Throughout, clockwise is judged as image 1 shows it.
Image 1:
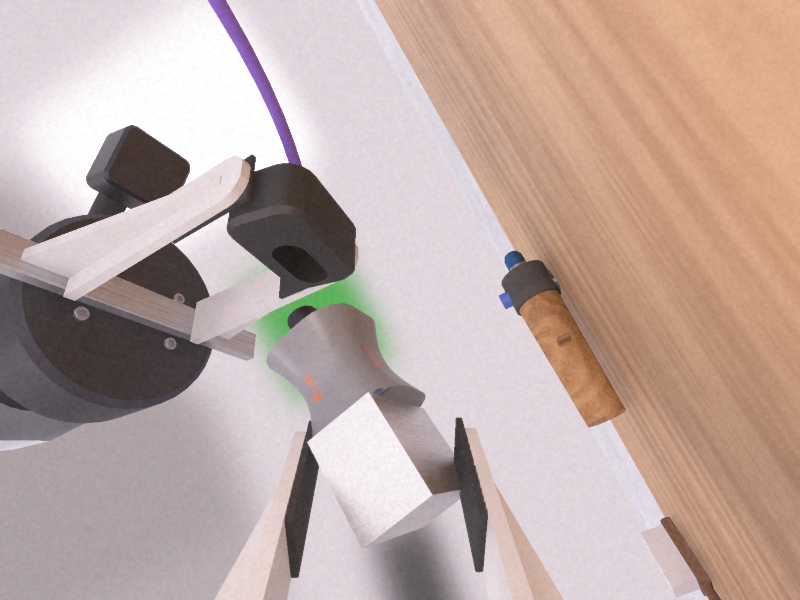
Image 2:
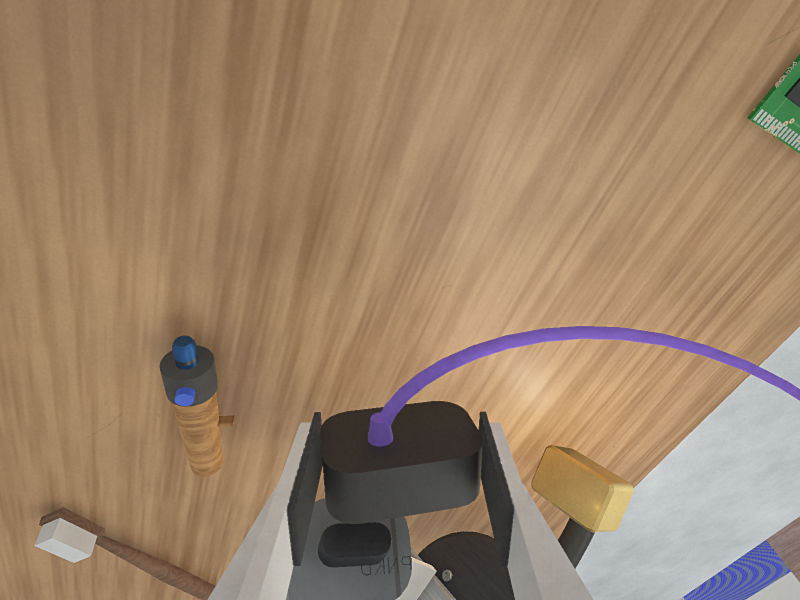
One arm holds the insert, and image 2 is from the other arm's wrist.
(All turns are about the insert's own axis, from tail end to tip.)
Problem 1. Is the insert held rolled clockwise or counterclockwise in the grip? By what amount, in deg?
Counterclockwise, 27.7°

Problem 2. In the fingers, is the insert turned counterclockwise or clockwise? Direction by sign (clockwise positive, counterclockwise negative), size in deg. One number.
-27.7
